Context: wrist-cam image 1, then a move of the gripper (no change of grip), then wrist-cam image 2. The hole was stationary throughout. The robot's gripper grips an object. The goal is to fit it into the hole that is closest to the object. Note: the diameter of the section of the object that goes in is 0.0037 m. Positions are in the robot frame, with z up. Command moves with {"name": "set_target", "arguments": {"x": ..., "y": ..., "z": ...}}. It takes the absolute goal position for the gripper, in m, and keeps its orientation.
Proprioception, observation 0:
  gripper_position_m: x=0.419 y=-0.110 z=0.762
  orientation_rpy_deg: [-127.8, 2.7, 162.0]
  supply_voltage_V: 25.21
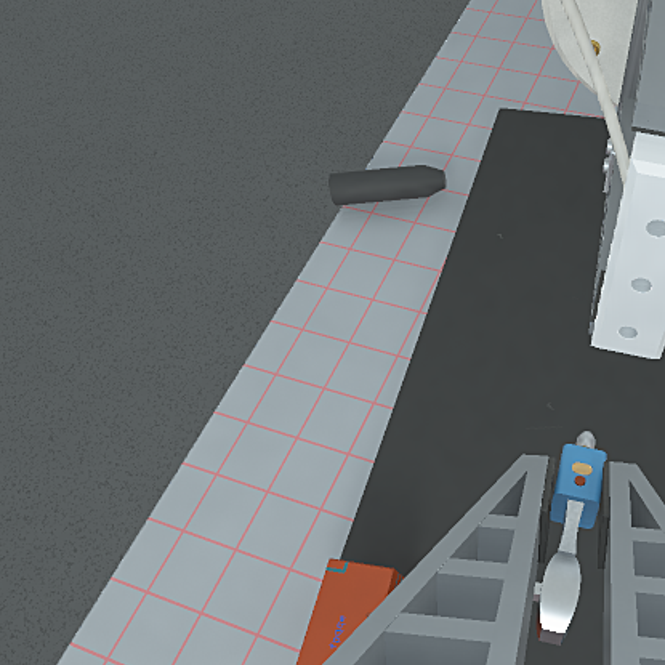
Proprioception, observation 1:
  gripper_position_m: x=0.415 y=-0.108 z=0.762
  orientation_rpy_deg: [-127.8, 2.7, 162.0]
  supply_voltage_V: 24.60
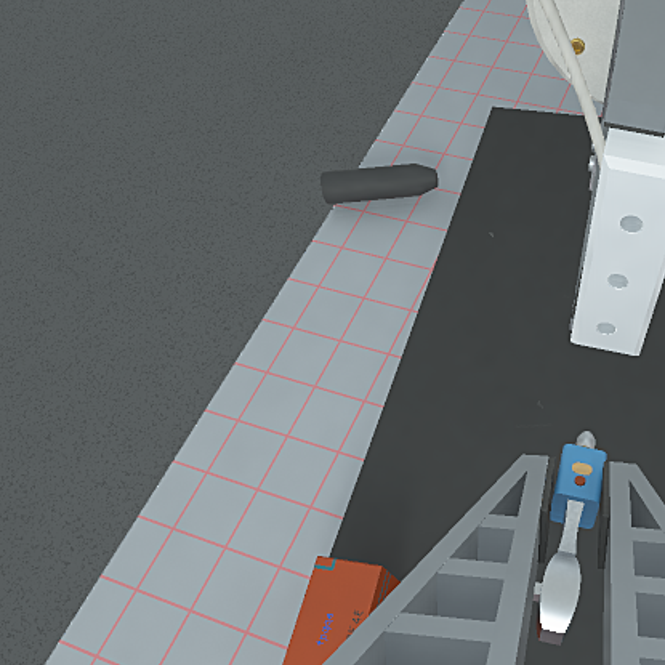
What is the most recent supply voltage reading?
24.60 V
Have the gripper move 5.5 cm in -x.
{"name": "set_target", "arguments": {"x": 0.360, "y": -0.108, "z": 0.762}}
